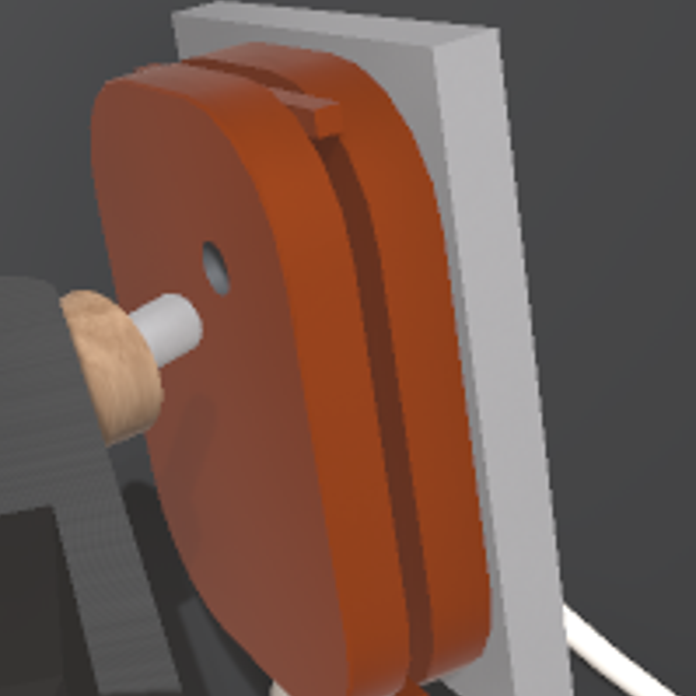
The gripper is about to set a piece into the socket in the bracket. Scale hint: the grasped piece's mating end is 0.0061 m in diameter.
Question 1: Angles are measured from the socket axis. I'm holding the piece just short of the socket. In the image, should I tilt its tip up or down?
Down
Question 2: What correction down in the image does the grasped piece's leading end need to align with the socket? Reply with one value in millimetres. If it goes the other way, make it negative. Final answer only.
-4.1
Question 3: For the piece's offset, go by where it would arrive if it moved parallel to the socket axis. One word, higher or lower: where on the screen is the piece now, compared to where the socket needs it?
lower
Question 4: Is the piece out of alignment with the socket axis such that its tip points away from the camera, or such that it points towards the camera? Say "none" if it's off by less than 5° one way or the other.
away
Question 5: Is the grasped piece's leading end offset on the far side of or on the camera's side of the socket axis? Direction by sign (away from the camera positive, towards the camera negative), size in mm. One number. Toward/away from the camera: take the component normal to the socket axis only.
-10.7
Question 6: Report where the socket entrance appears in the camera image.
[215, 268]
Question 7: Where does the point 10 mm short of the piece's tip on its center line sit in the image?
[109, 360]
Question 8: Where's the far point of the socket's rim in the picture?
[205, 271]
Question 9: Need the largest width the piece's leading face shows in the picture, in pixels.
60
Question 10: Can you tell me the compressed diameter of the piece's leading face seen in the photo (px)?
36
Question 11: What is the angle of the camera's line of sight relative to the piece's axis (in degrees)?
53
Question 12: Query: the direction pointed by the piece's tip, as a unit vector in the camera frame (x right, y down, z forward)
[0.76, -0.38, 0.53]
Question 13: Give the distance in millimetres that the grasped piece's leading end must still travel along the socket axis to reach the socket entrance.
9.5 mm
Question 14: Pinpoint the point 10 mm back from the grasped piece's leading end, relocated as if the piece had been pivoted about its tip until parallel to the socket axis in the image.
[90, 349]
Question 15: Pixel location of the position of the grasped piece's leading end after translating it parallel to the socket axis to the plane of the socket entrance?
[264, 293]
